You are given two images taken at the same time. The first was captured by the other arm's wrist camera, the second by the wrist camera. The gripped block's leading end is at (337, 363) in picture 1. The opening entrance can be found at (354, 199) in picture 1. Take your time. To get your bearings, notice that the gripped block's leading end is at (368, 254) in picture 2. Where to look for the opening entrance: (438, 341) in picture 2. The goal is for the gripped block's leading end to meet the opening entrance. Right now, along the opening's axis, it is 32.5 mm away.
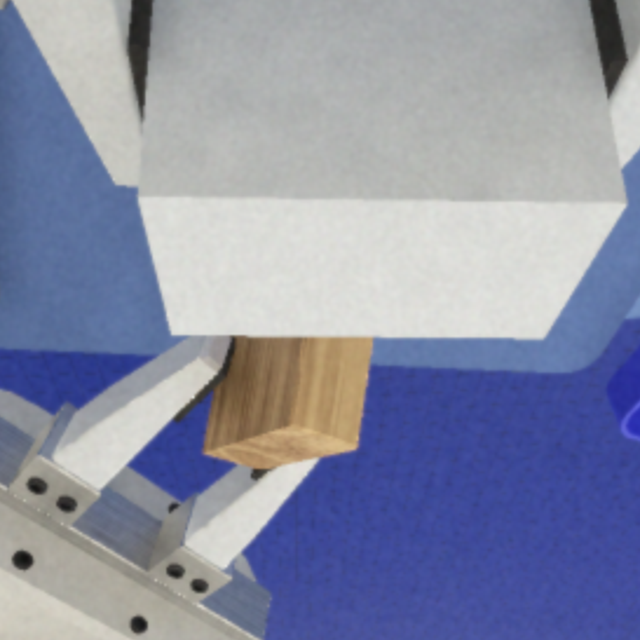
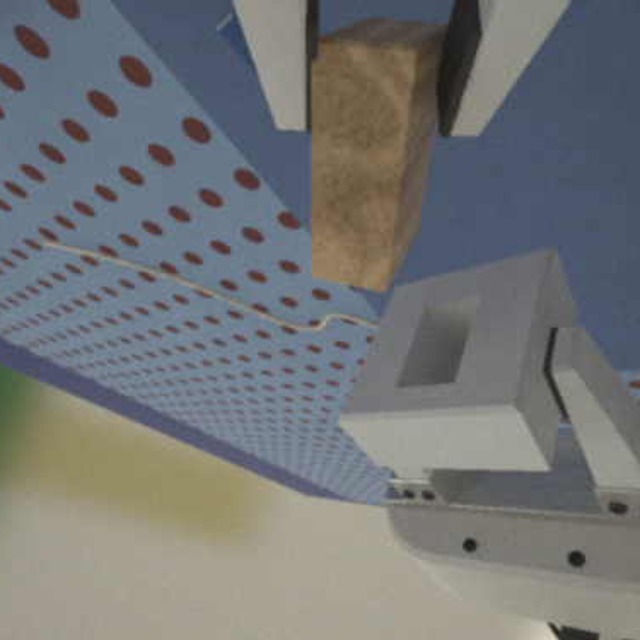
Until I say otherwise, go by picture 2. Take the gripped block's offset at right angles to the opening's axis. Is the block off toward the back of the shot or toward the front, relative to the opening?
Toward the front
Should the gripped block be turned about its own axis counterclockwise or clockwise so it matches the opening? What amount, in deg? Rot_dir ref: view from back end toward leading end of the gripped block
5.9 degrees clockwise
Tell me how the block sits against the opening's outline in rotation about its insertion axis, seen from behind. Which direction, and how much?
Counterclockwise, 5.9 degrees
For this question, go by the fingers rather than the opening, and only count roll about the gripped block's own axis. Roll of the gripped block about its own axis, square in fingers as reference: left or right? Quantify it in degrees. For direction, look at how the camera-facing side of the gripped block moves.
20.0 degrees left
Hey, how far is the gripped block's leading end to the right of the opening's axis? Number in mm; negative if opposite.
-3.2
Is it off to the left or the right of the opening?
left
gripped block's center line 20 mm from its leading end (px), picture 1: (281, 386)
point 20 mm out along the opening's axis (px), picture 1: (341, 293)
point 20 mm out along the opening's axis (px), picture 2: (402, 282)
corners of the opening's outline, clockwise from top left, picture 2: (425, 307), (480, 295), (454, 382), (394, 388)
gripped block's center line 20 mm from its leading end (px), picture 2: (377, 151)
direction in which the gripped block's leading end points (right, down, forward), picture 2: [-0.03, 0.72, 0.69]
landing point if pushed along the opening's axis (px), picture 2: (432, 357)
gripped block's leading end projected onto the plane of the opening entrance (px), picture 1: (356, 230)
